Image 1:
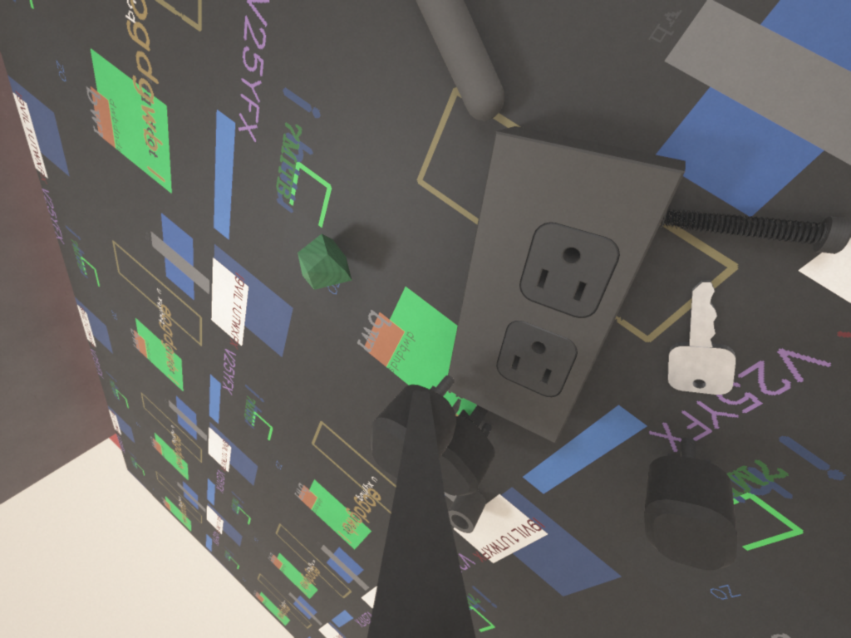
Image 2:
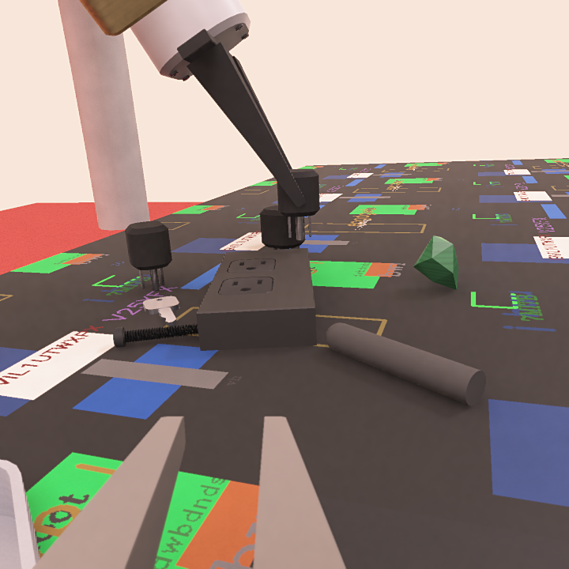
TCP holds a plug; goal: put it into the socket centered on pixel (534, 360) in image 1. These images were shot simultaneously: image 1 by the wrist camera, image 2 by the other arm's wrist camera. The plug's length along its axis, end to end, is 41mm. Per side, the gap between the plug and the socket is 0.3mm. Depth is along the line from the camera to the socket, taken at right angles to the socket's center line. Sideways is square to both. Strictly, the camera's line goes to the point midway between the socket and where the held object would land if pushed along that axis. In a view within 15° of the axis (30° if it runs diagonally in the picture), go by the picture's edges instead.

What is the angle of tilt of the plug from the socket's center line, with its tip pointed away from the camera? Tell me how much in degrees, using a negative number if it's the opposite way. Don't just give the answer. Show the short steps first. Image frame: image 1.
Tip at [447, 388]
30 mm back along its center line: [410, 435]
If it were straight, that would be at [411, 435]
The difference has a component of 0.7 px farther from the camera
At about 1.57 px/mm, that's 0.7 / 1.57 = 0.4 mm
Its rear end leans asin(0.4 / 30) = 1° that way, so its tip points closer to the camera
Answer: -1
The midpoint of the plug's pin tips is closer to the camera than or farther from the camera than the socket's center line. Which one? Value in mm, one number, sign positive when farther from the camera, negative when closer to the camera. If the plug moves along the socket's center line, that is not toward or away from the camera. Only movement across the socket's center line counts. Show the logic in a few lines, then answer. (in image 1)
Image 1: tip at [447, 388], socket at [534, 360]
Image 2: tip at [300, 238], socket at [252, 265]
Let g be the gap along the axis, d the offset away from image 1's camera, and s the offset to the right in image 1
s ≈ -21.9 mm
In image 1 it looks 28.7 mm out along the axis: 0.6 g + 0.79 d + 0.09 s = 28.7
In image 2 it looks 14.6 mm out along the axis: 0.97 g + 0.25 d + 0.09 s = 14.6
Solving: g = 8.8 mm, d = 32.1 mm
Answer: 32.1
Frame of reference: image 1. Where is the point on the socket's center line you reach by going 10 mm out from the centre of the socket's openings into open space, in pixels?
[526, 374]
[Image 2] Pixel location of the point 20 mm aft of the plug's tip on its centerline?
[298, 205]
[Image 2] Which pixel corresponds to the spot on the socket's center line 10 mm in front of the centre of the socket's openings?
[250, 248]
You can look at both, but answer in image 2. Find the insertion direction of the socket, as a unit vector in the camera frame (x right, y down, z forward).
[0.06, 0.95, 0.30]
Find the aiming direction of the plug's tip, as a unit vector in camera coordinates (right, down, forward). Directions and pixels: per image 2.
[0.05, 0.96, 0.29]
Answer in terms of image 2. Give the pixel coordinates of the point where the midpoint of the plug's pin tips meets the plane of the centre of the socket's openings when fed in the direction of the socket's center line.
[301, 252]
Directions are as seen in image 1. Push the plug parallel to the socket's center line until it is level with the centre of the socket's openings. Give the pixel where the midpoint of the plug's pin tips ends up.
[457, 377]
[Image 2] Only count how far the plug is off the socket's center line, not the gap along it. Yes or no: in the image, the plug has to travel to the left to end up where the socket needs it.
Yes
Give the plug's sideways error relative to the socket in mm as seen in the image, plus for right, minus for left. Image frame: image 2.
+29.9 mm
